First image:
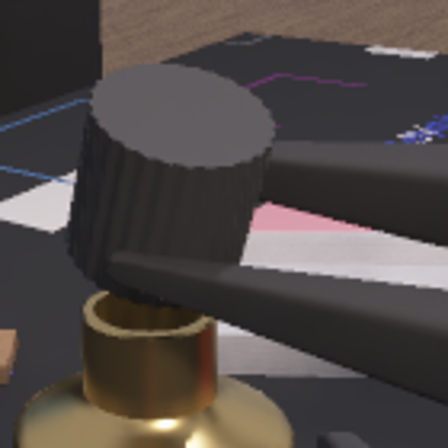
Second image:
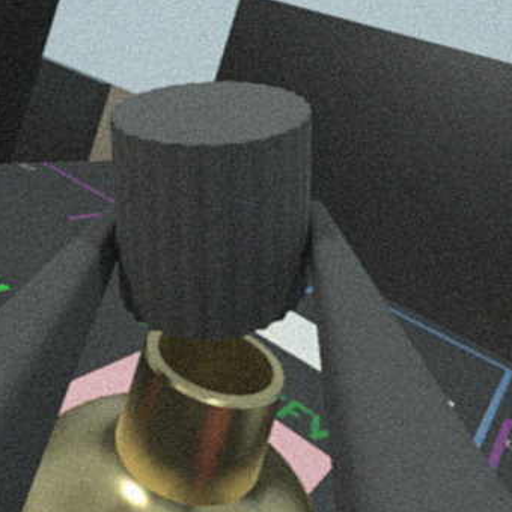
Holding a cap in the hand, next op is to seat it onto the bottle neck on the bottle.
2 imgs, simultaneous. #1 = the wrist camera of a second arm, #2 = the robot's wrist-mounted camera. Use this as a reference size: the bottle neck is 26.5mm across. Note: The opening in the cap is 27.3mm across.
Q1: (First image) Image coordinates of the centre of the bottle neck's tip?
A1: [148, 308]

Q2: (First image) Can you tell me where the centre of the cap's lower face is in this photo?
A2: [151, 249]

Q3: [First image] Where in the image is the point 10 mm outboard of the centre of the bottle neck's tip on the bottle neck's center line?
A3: [147, 260]

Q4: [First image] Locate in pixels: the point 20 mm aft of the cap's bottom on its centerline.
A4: [170, 164]

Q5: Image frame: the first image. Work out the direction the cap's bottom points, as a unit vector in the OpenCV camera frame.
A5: [-0.09, 0.83, 0.55]

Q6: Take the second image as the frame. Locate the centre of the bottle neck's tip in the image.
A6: [216, 356]

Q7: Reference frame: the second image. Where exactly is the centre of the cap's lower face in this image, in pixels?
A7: [215, 277]

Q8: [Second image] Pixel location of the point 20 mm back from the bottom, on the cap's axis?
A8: [213, 172]

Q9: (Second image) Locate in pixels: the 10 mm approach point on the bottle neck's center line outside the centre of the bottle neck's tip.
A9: [232, 303]

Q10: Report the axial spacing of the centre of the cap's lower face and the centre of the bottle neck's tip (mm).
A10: 14.1

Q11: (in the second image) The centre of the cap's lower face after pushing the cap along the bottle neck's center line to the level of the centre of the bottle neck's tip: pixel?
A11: [192, 352]

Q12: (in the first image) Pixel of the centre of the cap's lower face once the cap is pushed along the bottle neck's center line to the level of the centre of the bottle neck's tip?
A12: [152, 318]

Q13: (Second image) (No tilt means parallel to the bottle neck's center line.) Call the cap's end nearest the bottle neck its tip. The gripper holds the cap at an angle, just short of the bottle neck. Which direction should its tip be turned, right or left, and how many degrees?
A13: Left, 16 degrees

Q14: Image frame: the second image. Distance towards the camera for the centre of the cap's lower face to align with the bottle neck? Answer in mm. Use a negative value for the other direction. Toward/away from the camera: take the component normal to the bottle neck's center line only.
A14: -1.3

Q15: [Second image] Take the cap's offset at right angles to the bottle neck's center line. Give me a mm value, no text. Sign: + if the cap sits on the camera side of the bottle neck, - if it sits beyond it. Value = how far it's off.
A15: 1.3

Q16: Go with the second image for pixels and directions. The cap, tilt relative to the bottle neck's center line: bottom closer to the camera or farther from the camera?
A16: Farther

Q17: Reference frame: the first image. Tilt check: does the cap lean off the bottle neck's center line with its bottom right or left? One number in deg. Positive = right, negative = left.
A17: -10

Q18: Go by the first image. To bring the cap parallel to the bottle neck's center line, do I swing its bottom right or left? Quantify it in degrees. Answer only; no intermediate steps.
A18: 10° right
